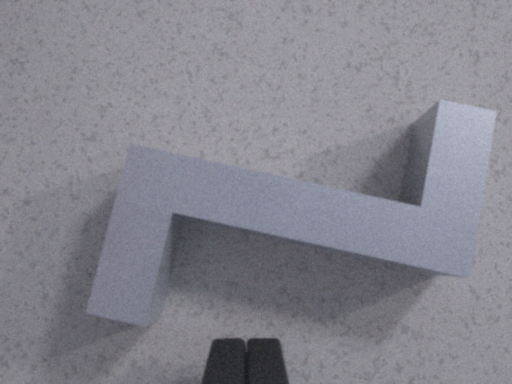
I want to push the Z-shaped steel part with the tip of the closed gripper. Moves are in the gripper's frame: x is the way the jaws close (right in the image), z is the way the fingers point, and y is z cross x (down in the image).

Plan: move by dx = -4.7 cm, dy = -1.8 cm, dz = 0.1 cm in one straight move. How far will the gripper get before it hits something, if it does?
About 1.9 cm
